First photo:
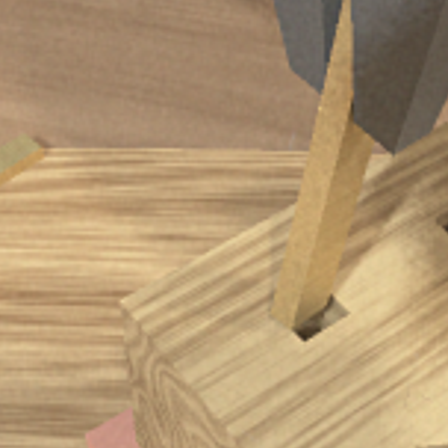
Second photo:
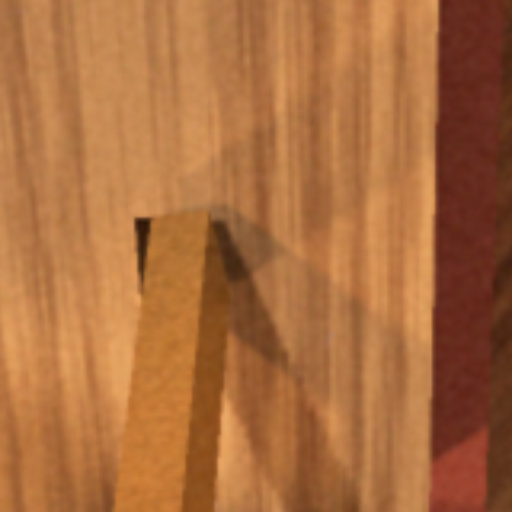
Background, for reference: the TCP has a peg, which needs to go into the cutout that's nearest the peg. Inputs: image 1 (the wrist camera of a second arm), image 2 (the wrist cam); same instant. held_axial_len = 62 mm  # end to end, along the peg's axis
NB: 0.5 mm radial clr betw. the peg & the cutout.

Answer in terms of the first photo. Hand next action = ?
Swing the peg's tail end 6° left and 8° toward the camera, pivoting on its tip. Roll it 8° clockwise, as seen from its tail end. Shift the peg 3 mm right. Then slide it straight in.
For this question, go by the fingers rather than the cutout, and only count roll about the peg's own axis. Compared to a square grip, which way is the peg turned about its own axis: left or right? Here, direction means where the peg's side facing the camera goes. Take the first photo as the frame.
right
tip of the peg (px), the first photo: (298, 311)
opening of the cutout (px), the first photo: (316, 316)
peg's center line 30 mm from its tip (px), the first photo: (345, 134)
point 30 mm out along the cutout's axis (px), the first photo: (338, 158)
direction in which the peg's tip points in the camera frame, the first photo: [-0.09, 0.66, 0.75]
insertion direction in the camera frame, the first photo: [0.03, 0.57, 0.82]
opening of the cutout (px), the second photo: (173, 272)
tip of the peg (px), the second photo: (191, 253)
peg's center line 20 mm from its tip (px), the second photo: (171, 455)
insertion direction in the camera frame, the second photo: [0.02, -0.54, 0.84]
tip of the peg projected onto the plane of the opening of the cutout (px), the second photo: (193, 246)
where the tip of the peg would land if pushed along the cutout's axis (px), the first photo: (297, 316)
